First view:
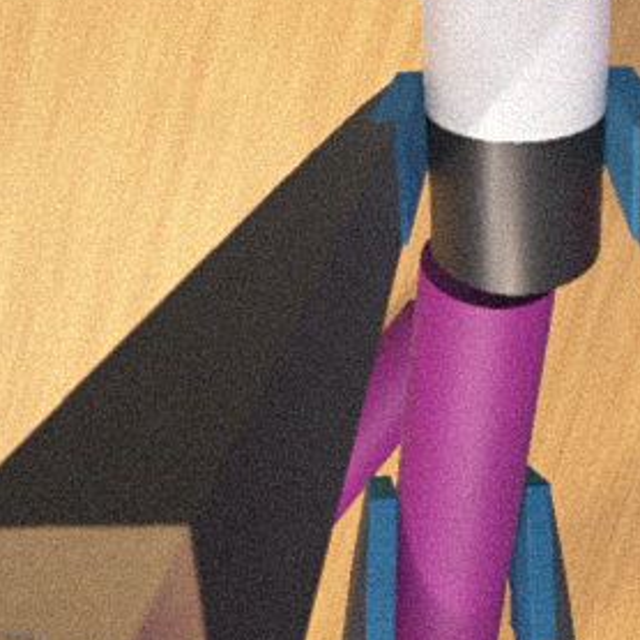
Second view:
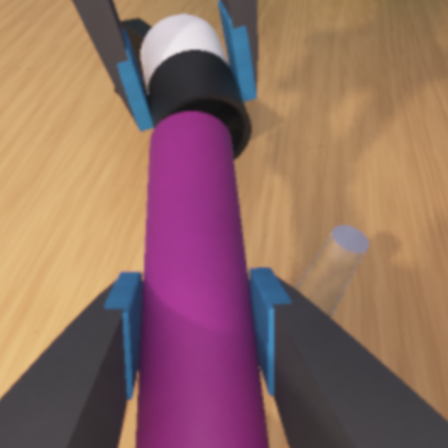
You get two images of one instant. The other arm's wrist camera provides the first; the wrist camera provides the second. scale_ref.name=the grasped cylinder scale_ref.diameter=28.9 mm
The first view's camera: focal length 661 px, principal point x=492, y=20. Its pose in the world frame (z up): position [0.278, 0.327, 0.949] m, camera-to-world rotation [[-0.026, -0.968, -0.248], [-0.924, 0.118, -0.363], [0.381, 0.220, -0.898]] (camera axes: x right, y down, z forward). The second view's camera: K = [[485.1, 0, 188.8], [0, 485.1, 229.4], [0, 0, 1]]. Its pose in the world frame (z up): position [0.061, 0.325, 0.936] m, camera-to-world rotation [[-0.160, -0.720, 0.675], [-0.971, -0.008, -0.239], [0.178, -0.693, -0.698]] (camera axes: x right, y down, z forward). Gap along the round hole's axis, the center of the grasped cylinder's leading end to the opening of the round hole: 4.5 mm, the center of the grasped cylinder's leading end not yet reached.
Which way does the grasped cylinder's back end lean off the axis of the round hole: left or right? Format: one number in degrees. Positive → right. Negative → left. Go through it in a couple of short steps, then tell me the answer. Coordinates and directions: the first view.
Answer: Tip at x=489, y=261
50 mm back along its center line: x=463, y=452
If it were straight, that would be at x=492, y=450
The difference has a component of 28.8 px left
At about 4.4 px/mm, that's 28.8 / 4.4 = 6.5 mm
Its back end leans asin(6.5 / 50) = 7° that way, so its tip points right
=> -7
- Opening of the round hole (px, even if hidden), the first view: x=515, y=237
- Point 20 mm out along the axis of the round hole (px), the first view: x=515, y=318
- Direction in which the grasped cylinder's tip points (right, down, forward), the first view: [0.12, -0.96, -0.26]
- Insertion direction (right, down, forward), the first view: [-0.01, -0.96, -0.28]
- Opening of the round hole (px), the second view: x=204, y=137
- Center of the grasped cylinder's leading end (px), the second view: x=190, y=145
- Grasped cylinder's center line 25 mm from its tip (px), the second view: x=192, y=196
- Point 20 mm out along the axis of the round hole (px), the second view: x=214, y=174
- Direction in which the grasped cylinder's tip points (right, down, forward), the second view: [-0.02, -0.76, 0.65]
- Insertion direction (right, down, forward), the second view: [-0.15, -0.74, 0.65]
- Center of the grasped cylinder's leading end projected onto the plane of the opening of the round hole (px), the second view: x=188, y=137
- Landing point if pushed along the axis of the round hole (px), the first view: x=489, y=242

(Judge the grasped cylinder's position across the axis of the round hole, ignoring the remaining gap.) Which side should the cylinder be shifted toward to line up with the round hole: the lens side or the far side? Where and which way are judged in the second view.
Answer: the far side

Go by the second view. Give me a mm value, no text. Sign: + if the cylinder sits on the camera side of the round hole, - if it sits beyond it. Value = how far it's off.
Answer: 1.6
